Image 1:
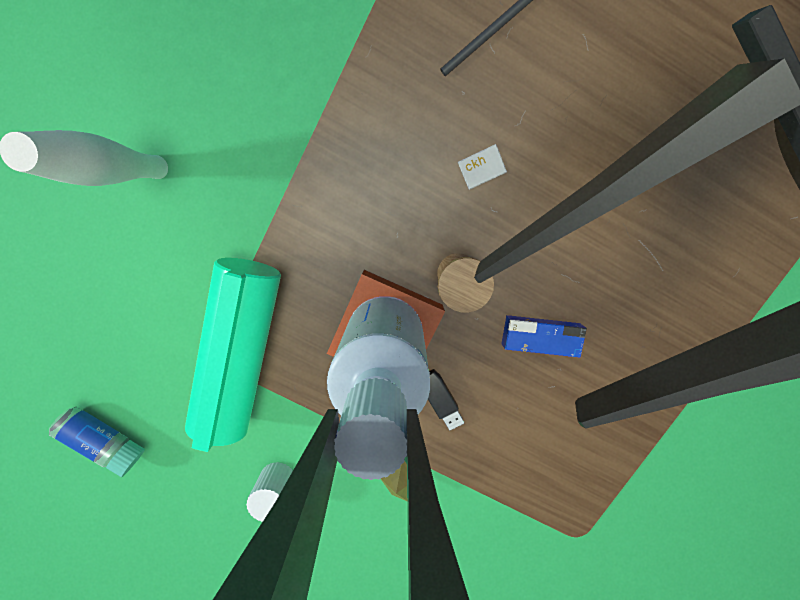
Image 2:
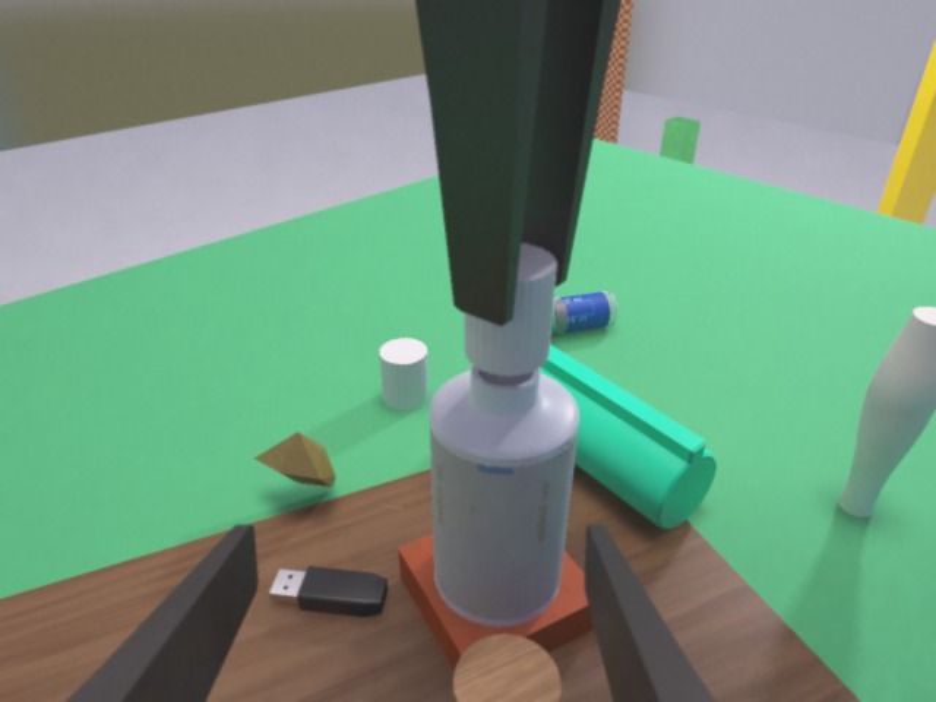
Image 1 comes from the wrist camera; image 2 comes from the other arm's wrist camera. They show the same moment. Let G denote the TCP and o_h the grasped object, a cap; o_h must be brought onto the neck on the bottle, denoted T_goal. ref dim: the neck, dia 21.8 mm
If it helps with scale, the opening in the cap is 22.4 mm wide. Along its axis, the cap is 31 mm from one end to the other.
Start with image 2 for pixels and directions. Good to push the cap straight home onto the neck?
Yes. It's lined up and straight, so slide it straight on.

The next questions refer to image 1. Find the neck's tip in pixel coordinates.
[376, 399]

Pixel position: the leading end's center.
[375, 406]

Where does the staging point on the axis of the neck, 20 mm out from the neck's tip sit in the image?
[373, 423]

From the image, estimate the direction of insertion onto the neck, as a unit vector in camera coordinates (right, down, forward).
[0.00, -0.24, 0.97]

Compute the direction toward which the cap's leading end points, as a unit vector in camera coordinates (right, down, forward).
[0.00, -0.24, 0.97]

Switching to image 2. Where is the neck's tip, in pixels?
[505, 369]

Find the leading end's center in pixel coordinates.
[506, 351]

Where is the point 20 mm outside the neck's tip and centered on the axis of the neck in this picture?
[507, 313]

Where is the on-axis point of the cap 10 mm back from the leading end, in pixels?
[508, 323]

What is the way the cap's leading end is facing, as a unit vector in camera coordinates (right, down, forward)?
[0.00, 0.84, 0.54]

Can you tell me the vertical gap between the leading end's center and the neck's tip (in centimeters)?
0.67

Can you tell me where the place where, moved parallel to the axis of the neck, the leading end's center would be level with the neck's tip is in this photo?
[506, 369]

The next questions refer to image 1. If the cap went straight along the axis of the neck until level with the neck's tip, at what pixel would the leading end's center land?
[376, 399]
